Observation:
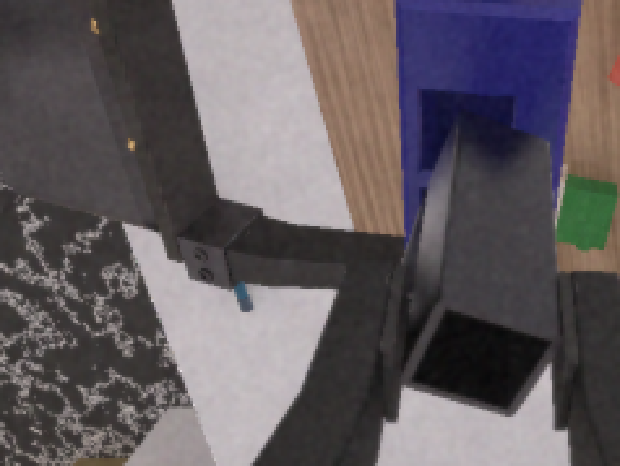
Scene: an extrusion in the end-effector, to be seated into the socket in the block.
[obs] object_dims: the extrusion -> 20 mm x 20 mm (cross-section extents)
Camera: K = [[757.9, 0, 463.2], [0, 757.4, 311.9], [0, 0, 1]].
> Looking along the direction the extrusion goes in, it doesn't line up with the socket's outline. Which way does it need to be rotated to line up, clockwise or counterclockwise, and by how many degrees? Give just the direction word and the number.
counterclockwise 20
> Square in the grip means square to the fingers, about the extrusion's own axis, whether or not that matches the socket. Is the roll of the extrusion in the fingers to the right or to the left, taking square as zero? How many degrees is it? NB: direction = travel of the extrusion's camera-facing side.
20 degrees right
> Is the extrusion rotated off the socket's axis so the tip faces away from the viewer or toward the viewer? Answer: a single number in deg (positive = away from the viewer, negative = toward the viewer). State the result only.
+1
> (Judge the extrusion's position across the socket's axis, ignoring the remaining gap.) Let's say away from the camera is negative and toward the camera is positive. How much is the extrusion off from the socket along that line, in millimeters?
+3 mm
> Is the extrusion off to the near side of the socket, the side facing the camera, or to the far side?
near
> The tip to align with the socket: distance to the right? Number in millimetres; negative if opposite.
-6
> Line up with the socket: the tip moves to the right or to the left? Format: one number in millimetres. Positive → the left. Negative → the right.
+6
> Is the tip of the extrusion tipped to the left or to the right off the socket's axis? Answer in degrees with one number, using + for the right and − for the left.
-5
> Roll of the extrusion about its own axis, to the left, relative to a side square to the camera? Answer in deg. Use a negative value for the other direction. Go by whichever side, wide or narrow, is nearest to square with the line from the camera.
-20
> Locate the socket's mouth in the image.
[465, 137]
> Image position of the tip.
[487, 165]
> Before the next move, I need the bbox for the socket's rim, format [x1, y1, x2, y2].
[420, 91, 513, 180]
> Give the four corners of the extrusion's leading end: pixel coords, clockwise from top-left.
[459, 107], [552, 142], [512, 217], [426, 187]
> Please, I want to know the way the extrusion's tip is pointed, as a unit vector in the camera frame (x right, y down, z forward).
[0.05, -0.67, 0.74]
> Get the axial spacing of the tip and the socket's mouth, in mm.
14
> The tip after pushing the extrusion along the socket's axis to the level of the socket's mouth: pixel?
[495, 131]
